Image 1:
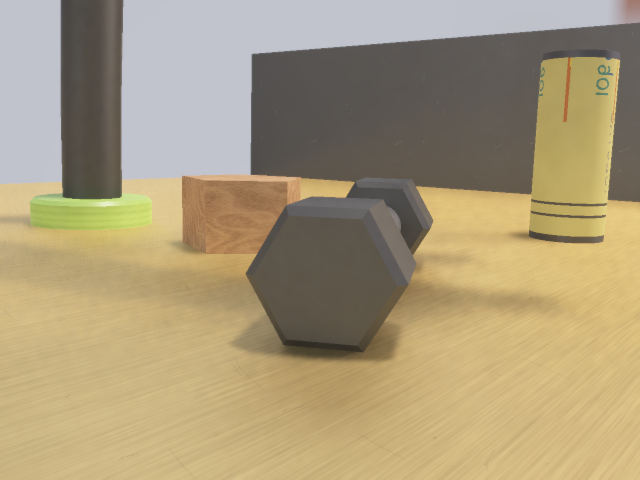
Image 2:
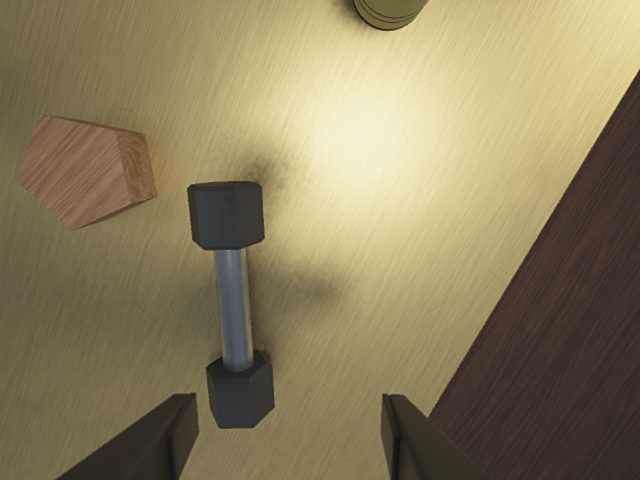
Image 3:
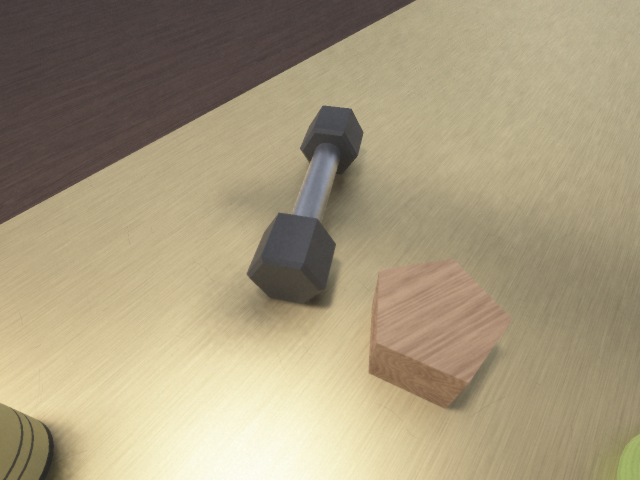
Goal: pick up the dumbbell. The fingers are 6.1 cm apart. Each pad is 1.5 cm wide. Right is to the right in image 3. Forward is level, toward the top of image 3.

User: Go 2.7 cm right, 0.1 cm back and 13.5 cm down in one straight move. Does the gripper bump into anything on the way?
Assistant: No.
